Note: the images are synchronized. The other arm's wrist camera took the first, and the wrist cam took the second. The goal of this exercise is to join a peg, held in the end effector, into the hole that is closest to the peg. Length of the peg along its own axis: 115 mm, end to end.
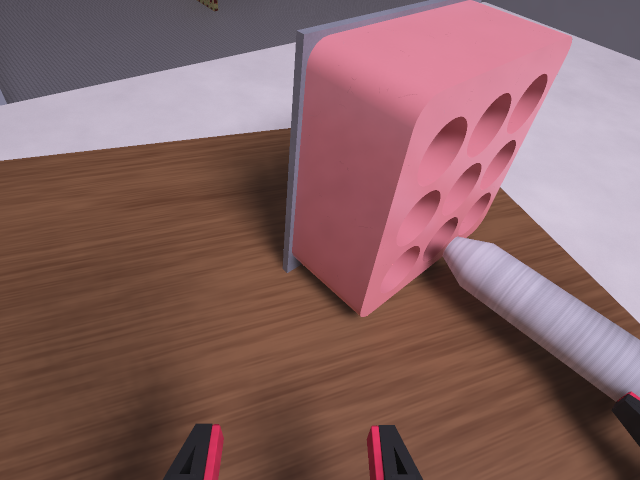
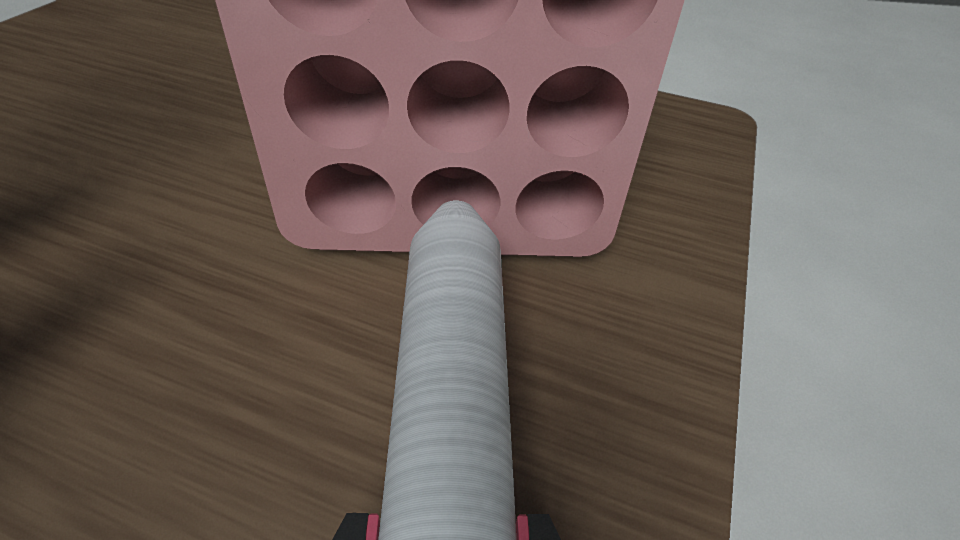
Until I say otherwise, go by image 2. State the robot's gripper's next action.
It's lined up and straight, so guide it straight in.
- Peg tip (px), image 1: (450, 246)
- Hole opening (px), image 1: (440, 239)
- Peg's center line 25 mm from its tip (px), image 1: (491, 275)
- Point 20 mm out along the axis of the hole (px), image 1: (471, 261)
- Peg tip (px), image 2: (456, 216)
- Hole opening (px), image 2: (456, 203)
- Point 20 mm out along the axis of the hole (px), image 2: (454, 245)
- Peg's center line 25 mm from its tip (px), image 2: (454, 272)
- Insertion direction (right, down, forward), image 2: [-0.01, -0.72, 0.70]
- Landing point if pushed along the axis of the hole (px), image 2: (456, 203)
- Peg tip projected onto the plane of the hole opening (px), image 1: (440, 239)
